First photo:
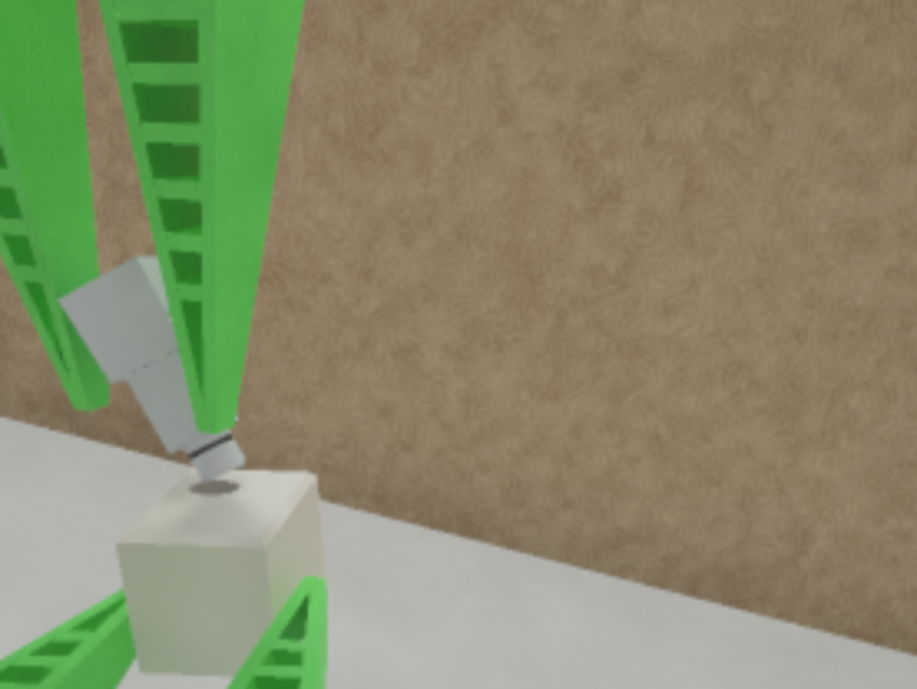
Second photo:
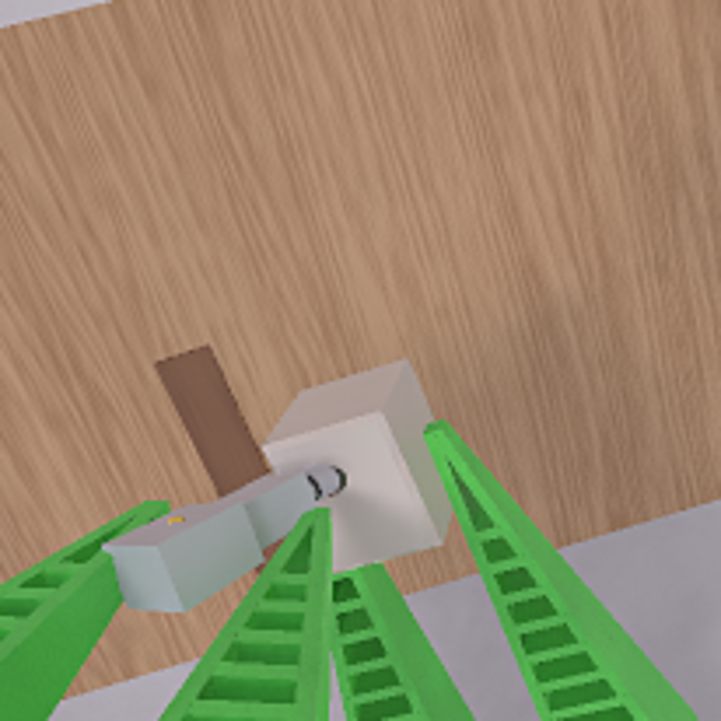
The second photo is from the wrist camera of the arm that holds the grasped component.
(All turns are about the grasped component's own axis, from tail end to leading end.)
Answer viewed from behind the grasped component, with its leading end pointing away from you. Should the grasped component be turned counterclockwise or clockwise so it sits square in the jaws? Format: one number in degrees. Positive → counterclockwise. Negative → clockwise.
-20.6
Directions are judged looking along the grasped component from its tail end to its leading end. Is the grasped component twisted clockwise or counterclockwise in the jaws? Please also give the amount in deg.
counterclockwise, 20.6 degrees
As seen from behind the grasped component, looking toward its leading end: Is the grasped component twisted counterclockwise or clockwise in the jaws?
counterclockwise
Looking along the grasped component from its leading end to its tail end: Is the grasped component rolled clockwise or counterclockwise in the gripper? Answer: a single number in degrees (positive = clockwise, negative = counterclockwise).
20.6
